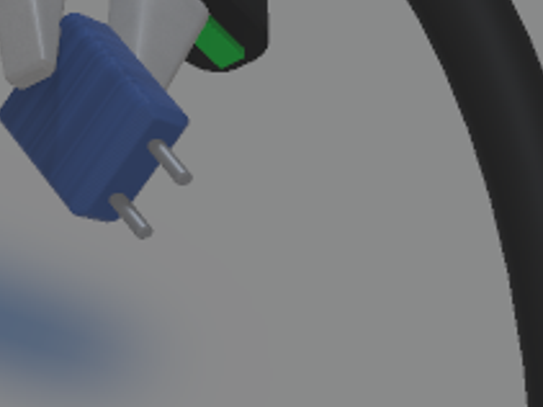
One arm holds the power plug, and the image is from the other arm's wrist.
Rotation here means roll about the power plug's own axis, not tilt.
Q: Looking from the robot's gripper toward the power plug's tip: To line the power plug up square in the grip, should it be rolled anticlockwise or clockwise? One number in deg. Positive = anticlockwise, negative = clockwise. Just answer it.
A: 17
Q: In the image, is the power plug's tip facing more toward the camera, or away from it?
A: Toward
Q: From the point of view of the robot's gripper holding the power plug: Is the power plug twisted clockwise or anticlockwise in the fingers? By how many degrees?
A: 17° clockwise
